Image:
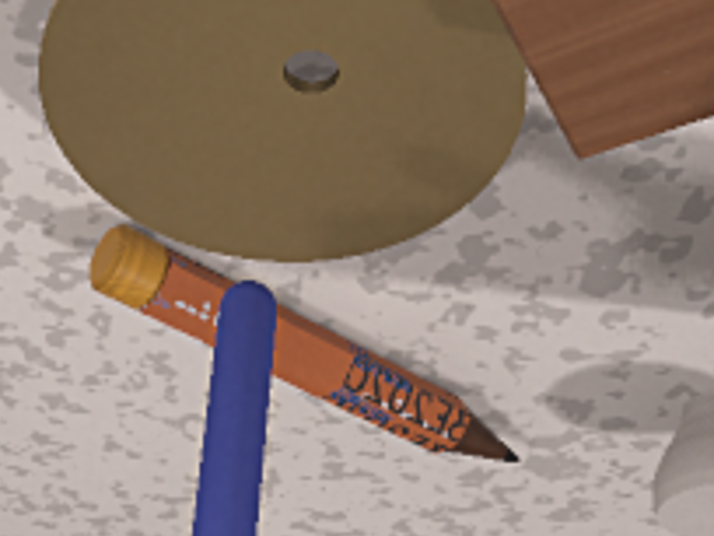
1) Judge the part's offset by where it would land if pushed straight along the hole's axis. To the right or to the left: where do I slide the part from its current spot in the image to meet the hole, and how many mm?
To the right, 4 mm
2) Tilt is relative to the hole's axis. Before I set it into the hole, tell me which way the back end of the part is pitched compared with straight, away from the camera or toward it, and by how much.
Toward the camera by 6°
